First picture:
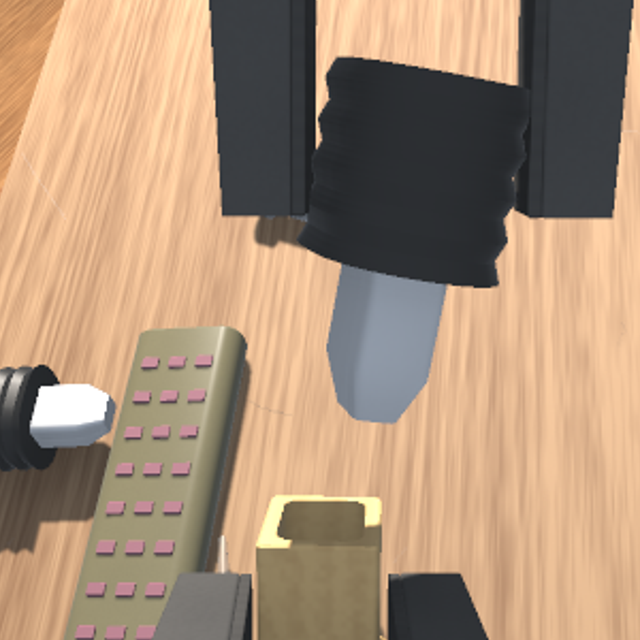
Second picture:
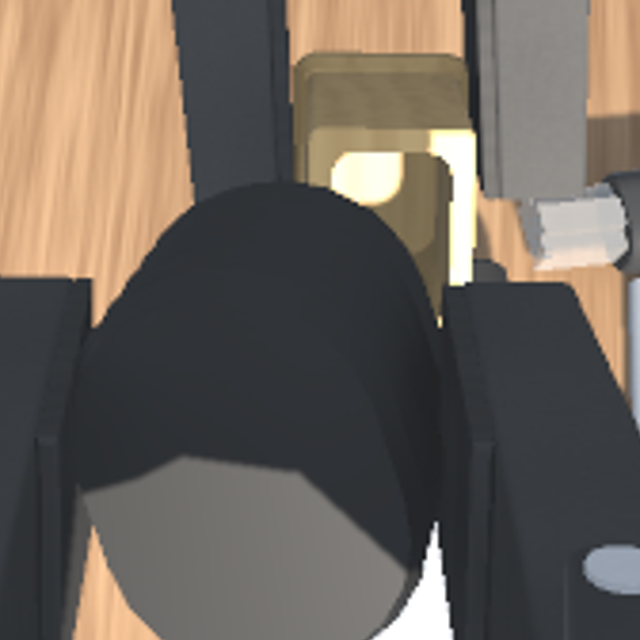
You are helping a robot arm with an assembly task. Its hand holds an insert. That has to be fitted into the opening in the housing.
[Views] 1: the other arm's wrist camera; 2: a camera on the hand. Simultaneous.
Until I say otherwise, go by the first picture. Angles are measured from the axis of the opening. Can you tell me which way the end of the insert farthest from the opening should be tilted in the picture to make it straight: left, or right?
Left
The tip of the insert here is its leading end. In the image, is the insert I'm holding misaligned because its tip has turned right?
No
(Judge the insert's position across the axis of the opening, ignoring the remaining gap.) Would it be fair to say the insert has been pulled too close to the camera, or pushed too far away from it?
pulled
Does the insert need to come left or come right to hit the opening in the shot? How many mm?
Left, 6.0 mm
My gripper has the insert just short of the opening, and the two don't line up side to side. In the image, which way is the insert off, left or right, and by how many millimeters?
Right, 6.0 mm
